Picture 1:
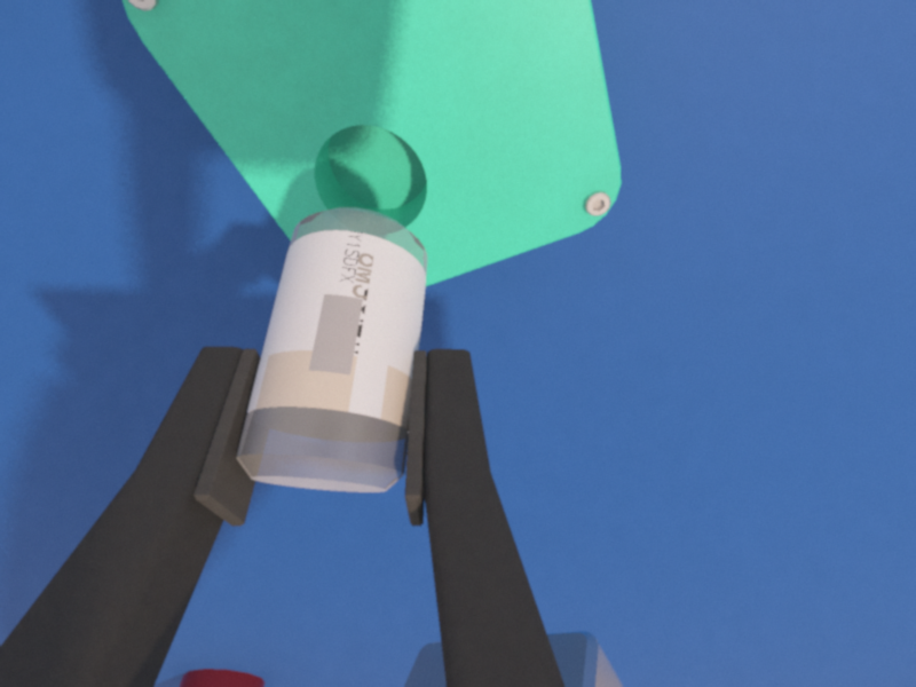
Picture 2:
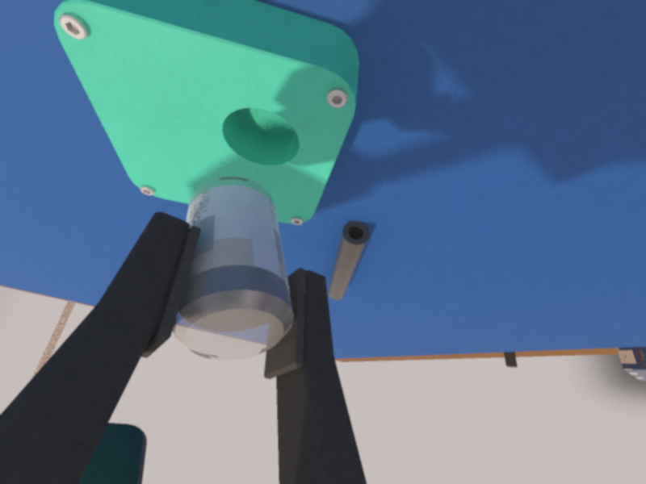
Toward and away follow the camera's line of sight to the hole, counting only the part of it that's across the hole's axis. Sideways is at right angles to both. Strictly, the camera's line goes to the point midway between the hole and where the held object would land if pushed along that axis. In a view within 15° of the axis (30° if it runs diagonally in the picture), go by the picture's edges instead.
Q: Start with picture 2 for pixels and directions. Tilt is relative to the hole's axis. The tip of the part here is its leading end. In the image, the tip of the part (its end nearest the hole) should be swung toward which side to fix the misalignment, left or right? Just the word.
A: right
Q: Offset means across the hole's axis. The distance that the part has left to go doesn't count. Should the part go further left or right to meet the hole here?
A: right
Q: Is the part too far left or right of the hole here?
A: left
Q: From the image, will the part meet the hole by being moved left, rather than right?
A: No
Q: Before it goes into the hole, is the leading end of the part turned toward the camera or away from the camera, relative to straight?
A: away
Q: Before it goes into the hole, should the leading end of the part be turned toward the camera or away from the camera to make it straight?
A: toward
